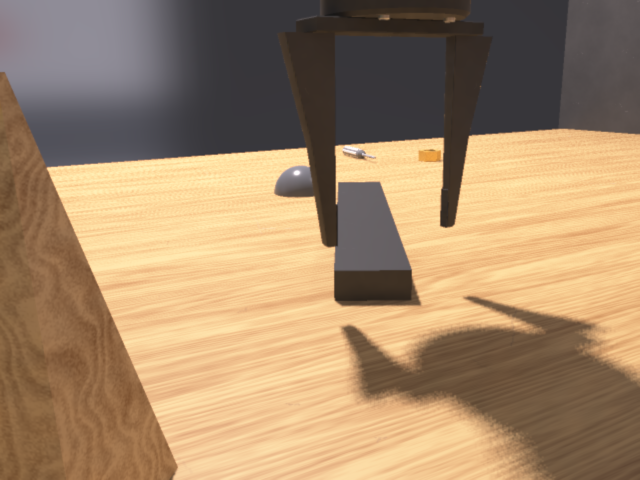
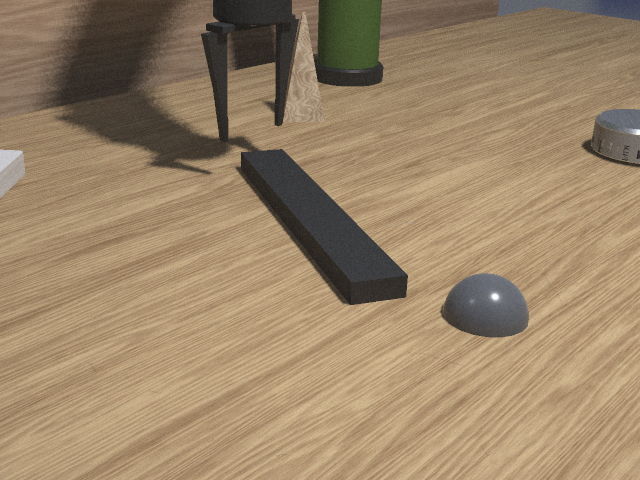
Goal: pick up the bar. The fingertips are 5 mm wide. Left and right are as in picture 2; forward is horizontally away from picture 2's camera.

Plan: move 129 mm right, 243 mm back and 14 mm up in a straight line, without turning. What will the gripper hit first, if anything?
Nothing
